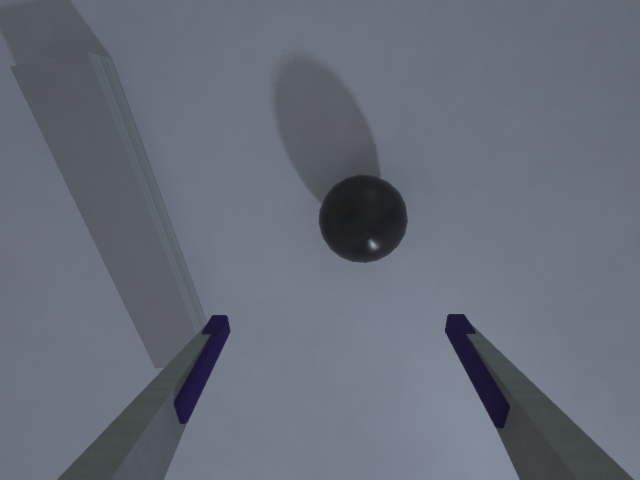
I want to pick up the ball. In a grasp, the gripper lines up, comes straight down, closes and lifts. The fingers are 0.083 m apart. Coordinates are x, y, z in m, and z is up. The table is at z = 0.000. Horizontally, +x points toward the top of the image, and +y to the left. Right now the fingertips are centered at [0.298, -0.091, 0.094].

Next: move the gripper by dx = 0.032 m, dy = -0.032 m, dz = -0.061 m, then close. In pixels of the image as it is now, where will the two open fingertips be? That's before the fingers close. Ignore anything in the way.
[317, 202] and [475, 198]

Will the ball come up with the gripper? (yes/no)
no

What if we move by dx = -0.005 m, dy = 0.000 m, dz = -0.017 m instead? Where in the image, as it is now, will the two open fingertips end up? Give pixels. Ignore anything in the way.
[243, 306] and [429, 305]

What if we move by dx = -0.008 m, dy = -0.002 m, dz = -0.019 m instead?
[249, 311] and [431, 310]

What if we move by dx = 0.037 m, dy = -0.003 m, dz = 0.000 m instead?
[224, 235] and [473, 231]

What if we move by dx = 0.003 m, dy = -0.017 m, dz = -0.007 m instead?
[275, 306] and [484, 305]

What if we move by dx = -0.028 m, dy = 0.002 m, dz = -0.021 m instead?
[245, 342] and [415, 342]

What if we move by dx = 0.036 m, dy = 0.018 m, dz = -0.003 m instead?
[169, 235] and [406, 230]

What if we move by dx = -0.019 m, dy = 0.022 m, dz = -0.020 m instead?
[203, 327] and [376, 326]
